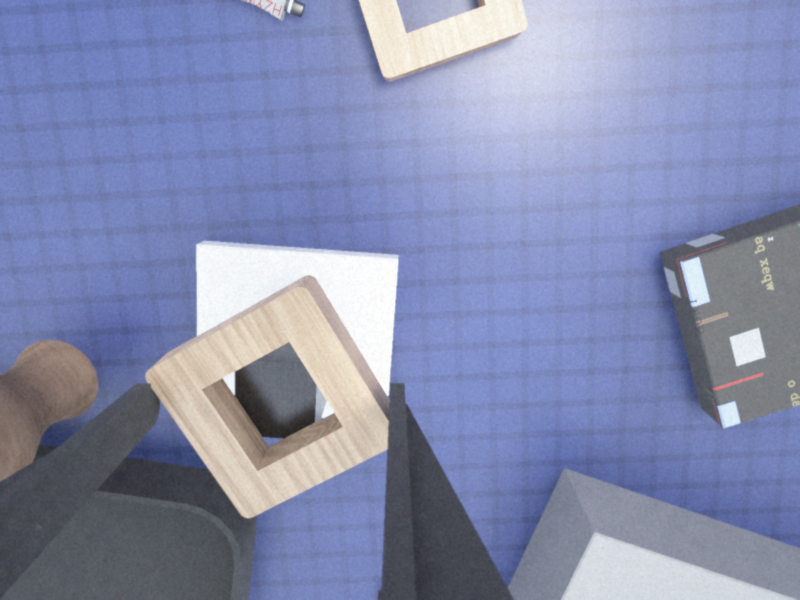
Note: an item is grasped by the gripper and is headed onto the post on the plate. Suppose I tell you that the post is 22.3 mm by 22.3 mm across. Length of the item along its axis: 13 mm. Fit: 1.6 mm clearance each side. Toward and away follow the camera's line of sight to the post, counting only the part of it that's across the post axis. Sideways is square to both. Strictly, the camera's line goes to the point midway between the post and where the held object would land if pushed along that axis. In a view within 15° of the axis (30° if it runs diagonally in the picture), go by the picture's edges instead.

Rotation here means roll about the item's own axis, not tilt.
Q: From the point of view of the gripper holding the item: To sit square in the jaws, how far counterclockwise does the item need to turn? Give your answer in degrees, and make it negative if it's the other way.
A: -29.4

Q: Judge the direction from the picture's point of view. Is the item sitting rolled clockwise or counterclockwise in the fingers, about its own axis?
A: counterclockwise
